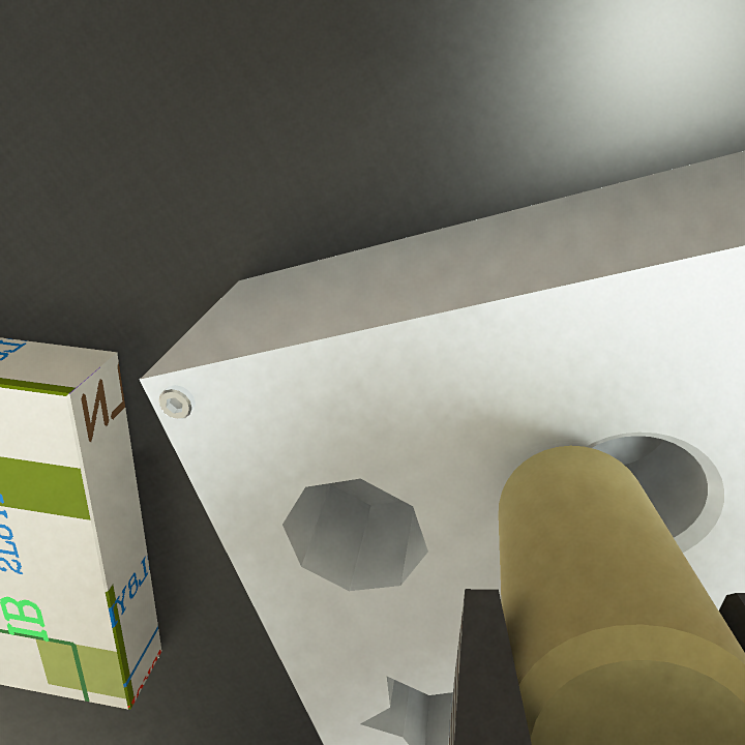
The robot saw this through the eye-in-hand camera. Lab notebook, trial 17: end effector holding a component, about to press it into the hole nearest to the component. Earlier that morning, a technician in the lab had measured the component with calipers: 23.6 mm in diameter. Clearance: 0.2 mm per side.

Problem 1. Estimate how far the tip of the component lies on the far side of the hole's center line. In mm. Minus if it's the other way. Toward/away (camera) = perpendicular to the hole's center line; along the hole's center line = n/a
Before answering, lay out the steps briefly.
Tip at (570, 509), hole at (634, 501)
Gap along the axis ≈ 4.1 mm
Pushed straight in, it lands at (567, 494)
Its miss has a component of 17.5 px closer to the camera
Scale that way ≈ 4.71 px/mm
Offset = 17.5 / 4.71 = 3.7 mm
Answer: -3.7
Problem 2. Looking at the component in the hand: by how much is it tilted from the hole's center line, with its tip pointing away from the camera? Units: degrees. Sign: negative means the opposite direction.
16
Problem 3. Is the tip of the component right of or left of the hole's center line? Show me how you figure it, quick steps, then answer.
Tip at (570, 509), hole at (634, 501)
Gap along the axis ≈ 4.1 mm
Pushed straight in, it lands at (567, 494)
Its miss has a component of 63.8 px left
Scale that way ≈ 6.11 px/mm
Offset = 63.8 / 6.11 = 10.4 mm
Answer: left
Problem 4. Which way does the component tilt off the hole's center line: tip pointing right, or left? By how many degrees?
left, 4 degrees
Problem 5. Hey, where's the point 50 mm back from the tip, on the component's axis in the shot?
(634, 723)
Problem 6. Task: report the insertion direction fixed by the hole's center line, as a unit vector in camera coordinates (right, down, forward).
[0.16, -0.46, 0.87]
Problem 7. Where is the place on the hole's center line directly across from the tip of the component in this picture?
(639, 517)
